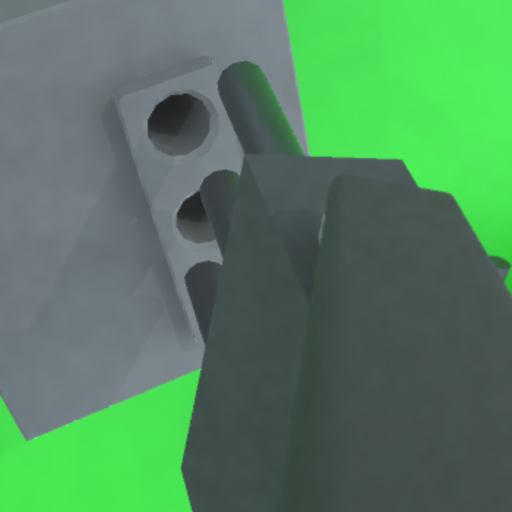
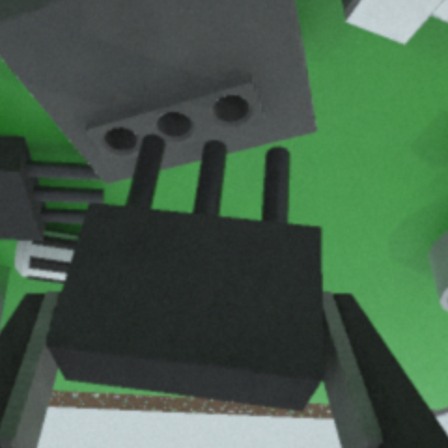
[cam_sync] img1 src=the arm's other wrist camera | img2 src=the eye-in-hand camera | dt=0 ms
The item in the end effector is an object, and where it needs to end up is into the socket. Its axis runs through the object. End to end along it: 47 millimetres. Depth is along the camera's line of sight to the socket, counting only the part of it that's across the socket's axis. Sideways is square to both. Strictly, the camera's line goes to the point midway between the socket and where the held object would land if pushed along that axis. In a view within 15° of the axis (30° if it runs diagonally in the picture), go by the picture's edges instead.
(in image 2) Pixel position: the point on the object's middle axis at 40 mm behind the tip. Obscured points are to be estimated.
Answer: [188, 335]

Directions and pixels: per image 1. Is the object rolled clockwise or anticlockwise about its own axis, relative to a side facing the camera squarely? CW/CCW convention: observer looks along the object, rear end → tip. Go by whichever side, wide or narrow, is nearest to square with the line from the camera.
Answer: Clockwise

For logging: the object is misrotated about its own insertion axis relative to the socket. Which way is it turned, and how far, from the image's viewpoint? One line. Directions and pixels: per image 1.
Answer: clockwise 20 degrees

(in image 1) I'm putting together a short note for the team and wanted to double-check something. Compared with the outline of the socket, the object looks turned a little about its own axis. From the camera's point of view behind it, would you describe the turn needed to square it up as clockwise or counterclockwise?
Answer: Counterclockwise

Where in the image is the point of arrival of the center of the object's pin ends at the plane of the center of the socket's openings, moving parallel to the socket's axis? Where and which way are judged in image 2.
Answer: [214, 120]

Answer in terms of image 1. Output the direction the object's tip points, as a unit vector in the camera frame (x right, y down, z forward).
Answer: [-0.30, -0.73, 0.62]

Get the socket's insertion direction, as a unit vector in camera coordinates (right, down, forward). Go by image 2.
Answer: [0.00, -0.89, 0.45]

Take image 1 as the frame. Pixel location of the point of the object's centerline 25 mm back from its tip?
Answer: [287, 357]

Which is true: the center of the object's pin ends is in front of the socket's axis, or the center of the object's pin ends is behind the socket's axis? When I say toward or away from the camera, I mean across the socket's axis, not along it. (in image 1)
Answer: In front

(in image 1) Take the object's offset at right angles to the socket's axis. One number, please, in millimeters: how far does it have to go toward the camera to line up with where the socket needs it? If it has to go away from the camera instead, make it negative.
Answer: -7.6 mm

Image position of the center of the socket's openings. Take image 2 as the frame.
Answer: [174, 127]

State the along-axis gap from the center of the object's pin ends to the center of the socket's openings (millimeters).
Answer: 7.6 mm

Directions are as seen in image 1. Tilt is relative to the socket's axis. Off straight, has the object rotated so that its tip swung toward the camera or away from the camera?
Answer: Toward the camera

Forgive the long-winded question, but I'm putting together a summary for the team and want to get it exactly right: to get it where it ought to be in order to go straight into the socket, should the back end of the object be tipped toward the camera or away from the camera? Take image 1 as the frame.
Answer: Toward

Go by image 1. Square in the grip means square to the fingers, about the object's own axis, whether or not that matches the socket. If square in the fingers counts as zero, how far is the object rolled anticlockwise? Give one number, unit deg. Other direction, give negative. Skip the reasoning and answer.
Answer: 0

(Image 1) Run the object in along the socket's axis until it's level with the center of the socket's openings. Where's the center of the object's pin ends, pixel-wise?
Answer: [198, 155]

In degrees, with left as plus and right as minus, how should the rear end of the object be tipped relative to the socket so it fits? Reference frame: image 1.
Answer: -9°

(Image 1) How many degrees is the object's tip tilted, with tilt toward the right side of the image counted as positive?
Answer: 9°

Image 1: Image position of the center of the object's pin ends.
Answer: [221, 188]

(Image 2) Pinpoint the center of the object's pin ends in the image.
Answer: [215, 149]

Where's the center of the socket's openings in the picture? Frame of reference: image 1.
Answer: [207, 219]
